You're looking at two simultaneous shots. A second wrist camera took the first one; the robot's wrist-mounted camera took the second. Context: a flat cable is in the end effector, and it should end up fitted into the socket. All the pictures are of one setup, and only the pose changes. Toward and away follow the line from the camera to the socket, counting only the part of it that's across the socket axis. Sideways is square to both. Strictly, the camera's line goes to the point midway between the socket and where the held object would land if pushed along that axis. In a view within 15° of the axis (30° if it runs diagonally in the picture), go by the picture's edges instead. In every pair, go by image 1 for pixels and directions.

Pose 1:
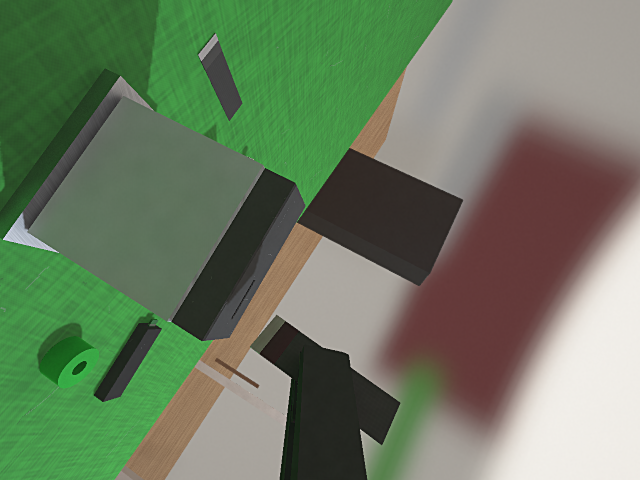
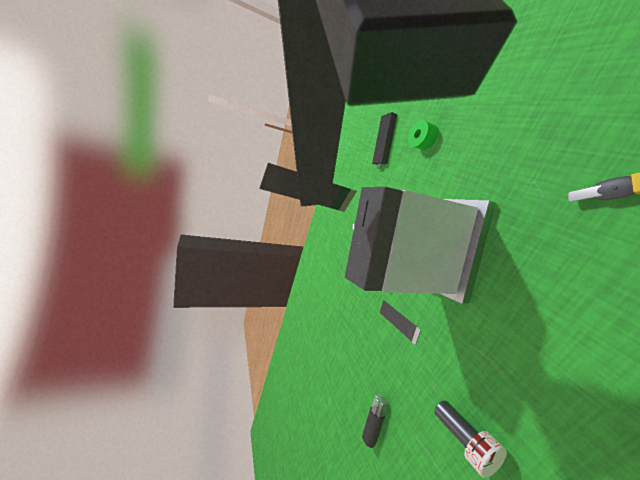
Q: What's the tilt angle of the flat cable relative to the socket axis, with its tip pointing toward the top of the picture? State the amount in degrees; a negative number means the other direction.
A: +5

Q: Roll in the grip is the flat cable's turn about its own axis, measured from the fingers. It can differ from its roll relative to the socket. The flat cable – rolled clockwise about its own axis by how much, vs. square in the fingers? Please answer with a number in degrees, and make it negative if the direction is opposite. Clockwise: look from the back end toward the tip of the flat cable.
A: -18

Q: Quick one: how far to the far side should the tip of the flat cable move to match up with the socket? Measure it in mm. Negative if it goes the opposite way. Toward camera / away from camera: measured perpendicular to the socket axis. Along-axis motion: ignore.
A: +1
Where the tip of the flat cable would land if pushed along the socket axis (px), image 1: (234, 312)
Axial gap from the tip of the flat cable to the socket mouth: 12 mm

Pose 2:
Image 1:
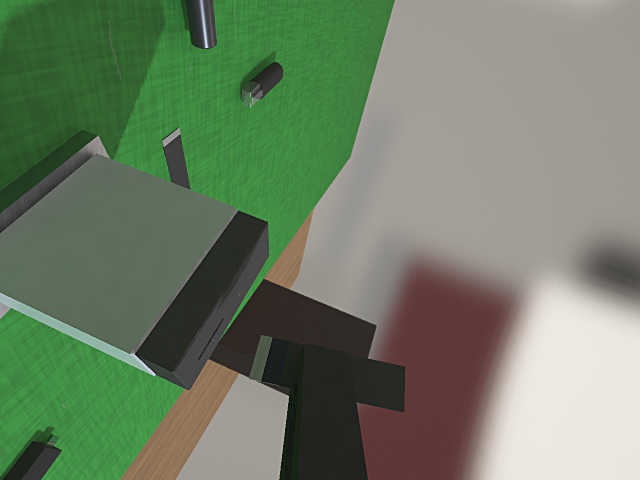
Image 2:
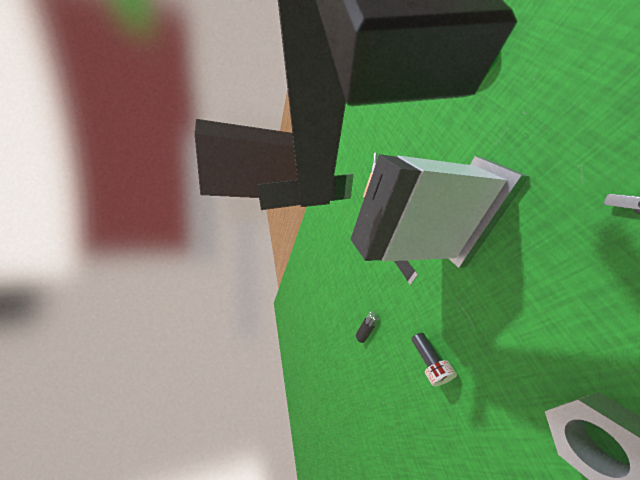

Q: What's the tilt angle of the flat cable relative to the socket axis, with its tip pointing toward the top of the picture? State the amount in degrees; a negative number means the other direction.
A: -11

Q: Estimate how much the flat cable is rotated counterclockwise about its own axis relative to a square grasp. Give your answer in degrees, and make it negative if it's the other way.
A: +23

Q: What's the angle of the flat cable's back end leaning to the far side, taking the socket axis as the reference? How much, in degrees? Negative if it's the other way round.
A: +5

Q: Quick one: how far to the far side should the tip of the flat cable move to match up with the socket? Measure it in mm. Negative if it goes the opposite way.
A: 0
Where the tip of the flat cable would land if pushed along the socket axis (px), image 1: (212, 337)
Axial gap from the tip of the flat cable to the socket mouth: 16 mm

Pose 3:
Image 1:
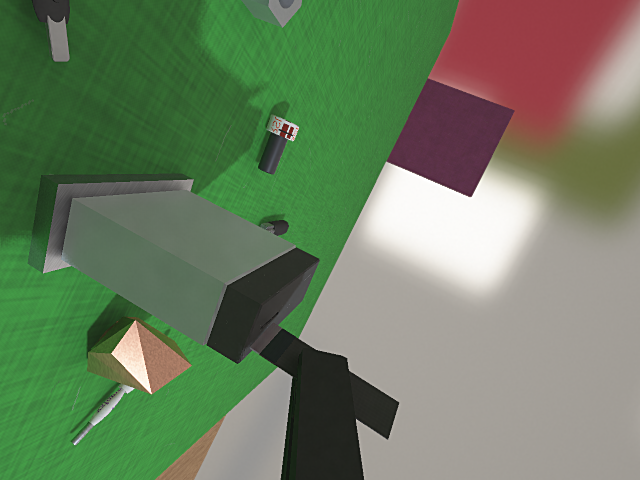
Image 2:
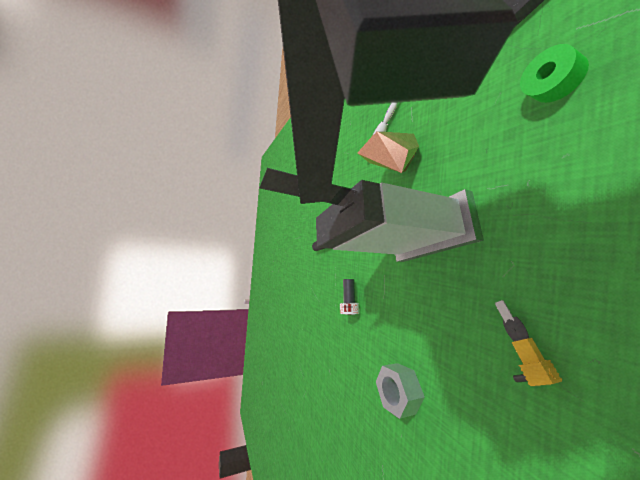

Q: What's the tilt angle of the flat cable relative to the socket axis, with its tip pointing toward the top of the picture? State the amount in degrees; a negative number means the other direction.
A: +3

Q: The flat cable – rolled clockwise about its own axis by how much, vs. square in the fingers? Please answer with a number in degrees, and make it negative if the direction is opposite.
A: 0

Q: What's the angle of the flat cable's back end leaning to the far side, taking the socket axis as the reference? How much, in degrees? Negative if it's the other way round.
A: -1

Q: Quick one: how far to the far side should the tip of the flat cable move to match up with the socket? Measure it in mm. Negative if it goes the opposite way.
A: +2
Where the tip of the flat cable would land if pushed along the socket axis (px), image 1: (260, 334)
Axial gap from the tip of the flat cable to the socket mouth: 0 mm

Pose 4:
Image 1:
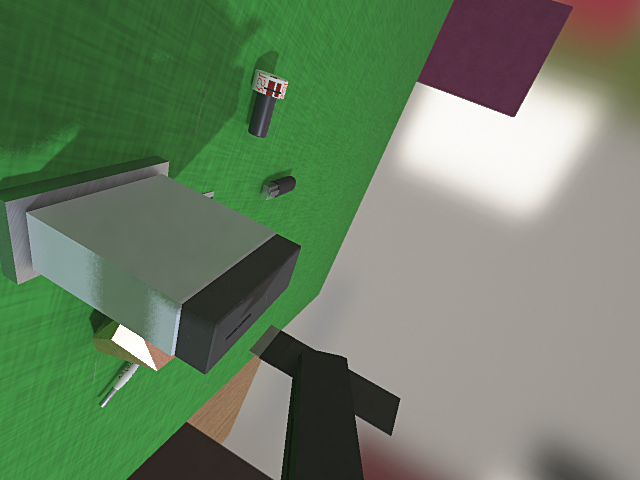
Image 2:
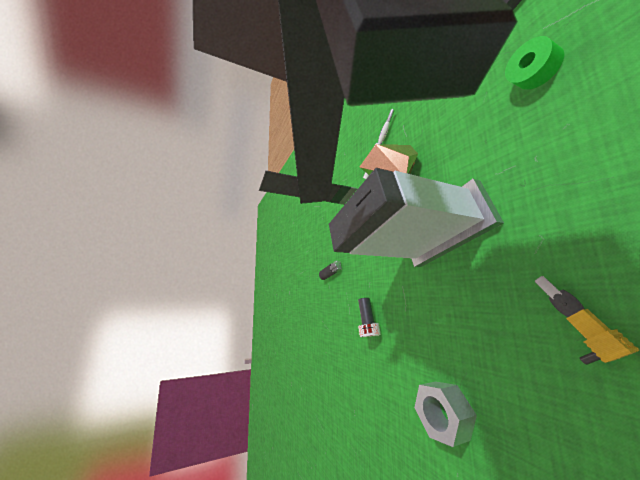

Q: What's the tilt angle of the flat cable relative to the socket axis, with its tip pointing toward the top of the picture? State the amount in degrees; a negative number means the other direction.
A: 0

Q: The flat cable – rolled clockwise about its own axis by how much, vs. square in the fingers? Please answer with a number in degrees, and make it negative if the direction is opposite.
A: 0

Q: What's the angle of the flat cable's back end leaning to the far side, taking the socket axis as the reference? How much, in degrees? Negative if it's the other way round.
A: 0

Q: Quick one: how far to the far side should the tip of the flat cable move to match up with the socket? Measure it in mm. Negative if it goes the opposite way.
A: 0
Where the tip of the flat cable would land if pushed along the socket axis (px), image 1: (239, 325)
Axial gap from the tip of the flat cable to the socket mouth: 9 mm

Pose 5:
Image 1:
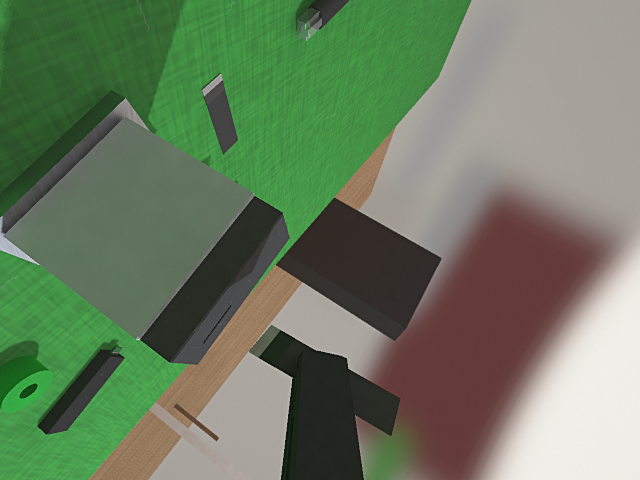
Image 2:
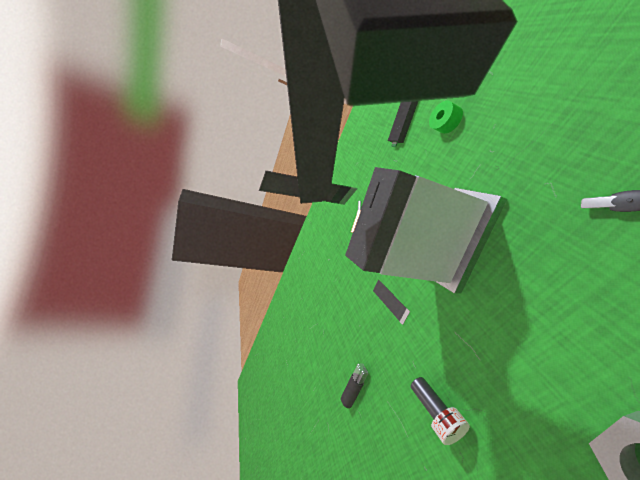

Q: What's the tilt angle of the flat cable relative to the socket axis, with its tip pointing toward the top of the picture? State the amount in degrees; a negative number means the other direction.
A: -5

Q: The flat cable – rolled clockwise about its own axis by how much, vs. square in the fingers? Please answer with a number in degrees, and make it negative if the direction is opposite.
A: 0
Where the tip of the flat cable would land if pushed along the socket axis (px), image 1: (225, 313)
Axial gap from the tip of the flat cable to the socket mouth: 16 mm
